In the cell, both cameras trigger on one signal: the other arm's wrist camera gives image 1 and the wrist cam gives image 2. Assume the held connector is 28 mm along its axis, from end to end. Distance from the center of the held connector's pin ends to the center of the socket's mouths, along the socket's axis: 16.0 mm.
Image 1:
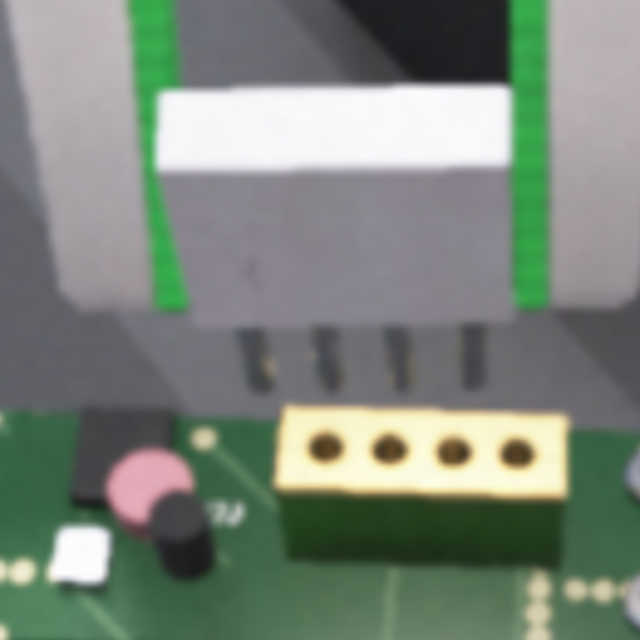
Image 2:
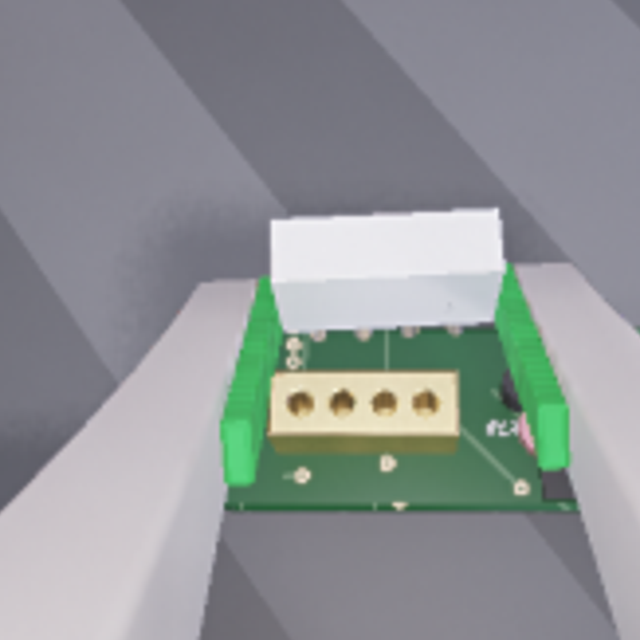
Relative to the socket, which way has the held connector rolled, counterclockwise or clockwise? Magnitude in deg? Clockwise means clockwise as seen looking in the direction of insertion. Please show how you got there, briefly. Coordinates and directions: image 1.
Across its tip, its midline runs from [249, 383] to [485, 379]
Matched to the socket, that would run from [249, 378] to [485, 384]
So it's rolled about 3° counterclockwise
So: 3° counterclockwise
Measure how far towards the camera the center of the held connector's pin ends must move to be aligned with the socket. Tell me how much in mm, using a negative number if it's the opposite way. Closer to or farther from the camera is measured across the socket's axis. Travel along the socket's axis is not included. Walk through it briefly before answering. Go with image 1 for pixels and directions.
Image 1: tip at [367, 381], socket at [422, 450]
Image 2: tip at [386, 329], socket at [362, 402]
Let g be the gap along the axis, d the offset away from image 1's camera, and s the offset to the right in image 1
s ≈ -3.7 mm
In image 1 it looks 5.1 mm out along the axis: 0.54 g + 0.84 d + 0.02 s = 5.1
In image 2 it looks 7.4 mm out along the axis: 0.22 g - 0.98 d + 0.03 s = 7.4
Solving: g = 15.9 mm, d = -4.1 mm
So: -4.1
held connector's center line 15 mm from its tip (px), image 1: [350, 254]
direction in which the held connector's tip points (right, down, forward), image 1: [0.00, 0.41, 0.91]
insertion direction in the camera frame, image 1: [-0.02, 0.42, 0.91]
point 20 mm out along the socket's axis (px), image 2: [356, 361]
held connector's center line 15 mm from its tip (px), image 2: [386, 287]
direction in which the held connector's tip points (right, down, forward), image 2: [0.03, 0.45, 0.89]
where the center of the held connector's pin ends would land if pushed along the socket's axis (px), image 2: [388, 364]
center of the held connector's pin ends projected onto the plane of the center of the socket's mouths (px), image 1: [379, 497]
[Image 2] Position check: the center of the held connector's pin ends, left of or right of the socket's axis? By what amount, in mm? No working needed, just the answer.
3.2 mm right
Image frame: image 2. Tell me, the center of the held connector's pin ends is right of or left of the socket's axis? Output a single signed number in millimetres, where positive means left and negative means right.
-3.2
